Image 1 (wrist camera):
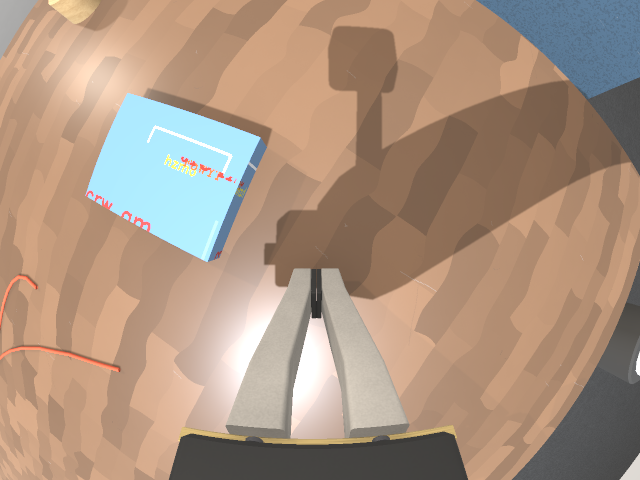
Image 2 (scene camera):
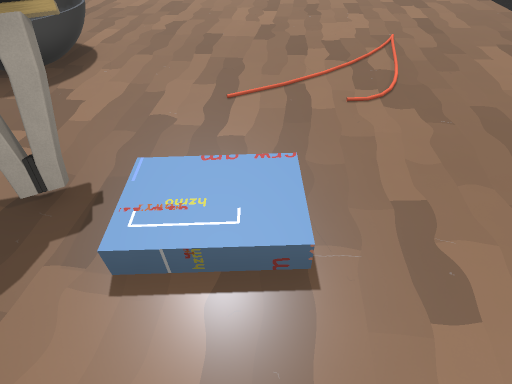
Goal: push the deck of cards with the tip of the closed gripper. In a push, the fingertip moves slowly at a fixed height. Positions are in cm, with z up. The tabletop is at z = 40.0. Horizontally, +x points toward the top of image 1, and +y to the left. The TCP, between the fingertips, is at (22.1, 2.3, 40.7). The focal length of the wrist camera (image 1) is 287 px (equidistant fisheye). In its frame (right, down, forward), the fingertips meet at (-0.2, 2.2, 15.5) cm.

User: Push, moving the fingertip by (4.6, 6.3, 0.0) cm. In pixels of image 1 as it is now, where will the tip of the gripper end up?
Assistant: (204, 198)

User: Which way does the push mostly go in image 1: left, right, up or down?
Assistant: left

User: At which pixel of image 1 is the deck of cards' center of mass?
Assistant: (166, 170)

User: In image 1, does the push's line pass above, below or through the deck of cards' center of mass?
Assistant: Through it

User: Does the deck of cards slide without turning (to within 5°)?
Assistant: Yes

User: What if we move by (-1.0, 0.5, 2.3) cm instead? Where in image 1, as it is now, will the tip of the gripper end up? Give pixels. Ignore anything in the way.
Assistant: (306, 312)
